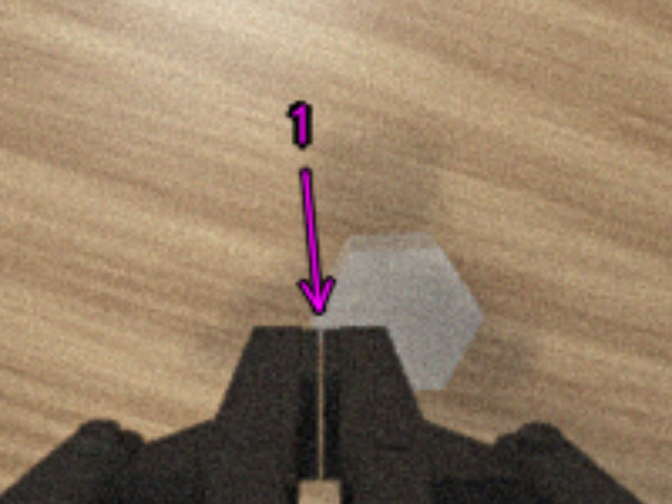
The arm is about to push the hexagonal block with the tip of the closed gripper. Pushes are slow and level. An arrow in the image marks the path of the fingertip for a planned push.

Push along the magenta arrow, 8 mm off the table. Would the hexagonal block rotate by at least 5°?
Yes.
